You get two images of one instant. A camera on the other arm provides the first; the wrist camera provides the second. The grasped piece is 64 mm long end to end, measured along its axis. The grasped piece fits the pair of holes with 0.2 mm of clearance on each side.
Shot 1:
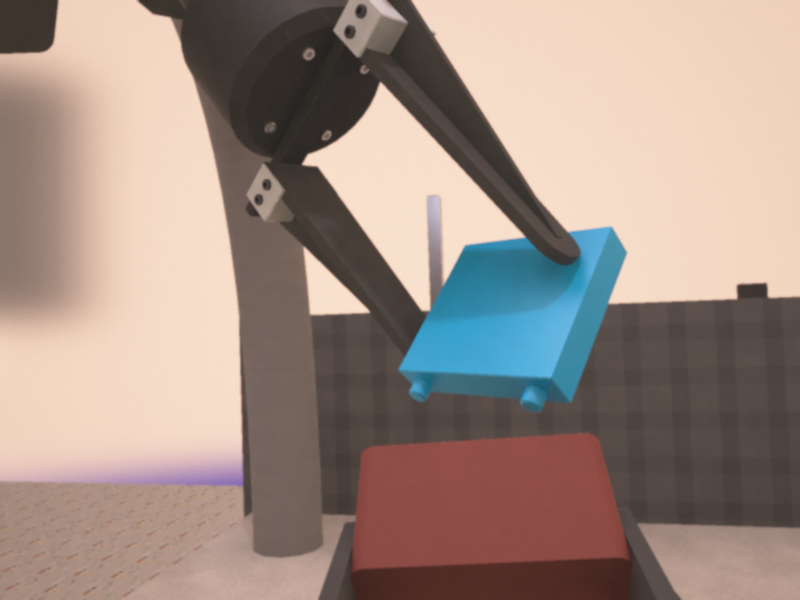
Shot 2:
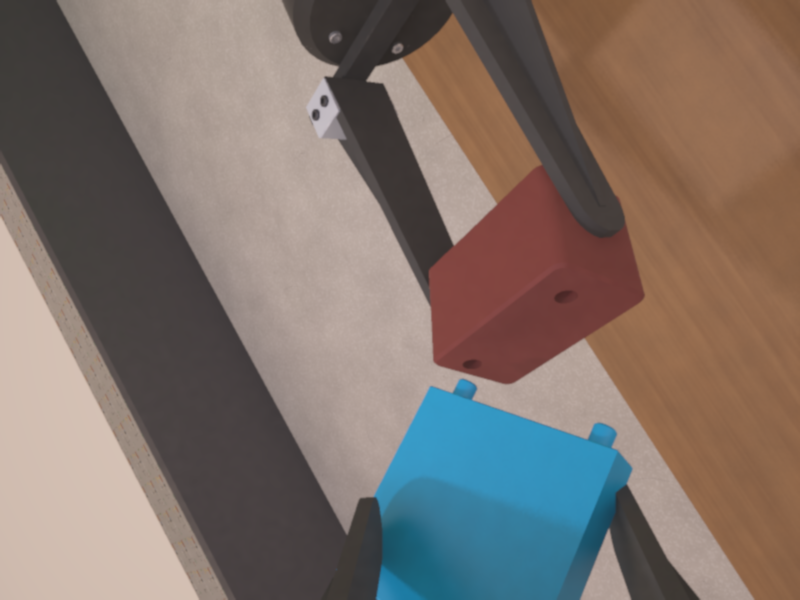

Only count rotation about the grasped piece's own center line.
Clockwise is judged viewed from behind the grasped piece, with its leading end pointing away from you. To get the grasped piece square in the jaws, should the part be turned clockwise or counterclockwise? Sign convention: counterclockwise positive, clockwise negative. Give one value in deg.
-28

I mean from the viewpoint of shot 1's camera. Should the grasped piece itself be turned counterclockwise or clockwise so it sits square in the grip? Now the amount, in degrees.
28° counterclockwise

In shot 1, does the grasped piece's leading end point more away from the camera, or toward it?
toward
